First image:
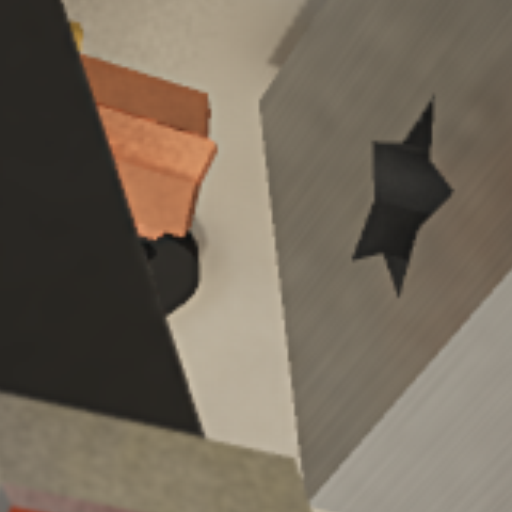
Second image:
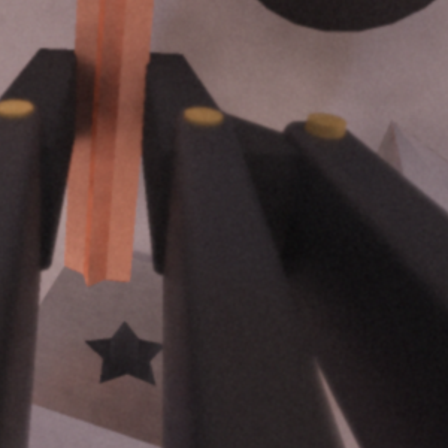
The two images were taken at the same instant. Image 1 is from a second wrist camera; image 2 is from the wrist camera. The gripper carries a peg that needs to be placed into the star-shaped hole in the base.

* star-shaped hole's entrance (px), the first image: [401, 197]
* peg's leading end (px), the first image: [194, 175]
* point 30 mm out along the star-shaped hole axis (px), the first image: [89, 115]
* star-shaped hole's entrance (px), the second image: [126, 353]
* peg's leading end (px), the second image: [99, 270]
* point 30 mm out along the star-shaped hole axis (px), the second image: [138, 236]
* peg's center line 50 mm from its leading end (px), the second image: [115, 40]
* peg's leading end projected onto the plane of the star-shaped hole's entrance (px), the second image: [95, 328]
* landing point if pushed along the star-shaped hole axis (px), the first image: [352, 216]
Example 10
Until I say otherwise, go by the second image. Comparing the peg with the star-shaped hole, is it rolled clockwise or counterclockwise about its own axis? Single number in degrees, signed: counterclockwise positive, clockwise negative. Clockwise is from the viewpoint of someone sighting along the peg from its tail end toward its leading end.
+17
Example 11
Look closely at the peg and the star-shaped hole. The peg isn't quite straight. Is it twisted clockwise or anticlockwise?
anticlockwise
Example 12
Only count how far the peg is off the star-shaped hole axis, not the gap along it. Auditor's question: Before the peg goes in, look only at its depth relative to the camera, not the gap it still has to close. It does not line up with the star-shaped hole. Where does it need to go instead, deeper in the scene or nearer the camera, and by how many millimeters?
Nearer the camera, 6.2 mm
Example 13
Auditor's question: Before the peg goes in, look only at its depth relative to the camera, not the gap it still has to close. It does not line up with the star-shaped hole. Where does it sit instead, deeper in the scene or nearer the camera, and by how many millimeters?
Deeper in the scene, 6.2 mm
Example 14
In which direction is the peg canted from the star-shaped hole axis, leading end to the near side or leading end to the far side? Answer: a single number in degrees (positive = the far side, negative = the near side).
-6
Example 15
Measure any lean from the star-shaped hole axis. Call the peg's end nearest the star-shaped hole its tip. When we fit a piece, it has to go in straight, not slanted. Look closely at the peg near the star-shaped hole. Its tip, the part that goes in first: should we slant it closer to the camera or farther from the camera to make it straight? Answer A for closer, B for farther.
B
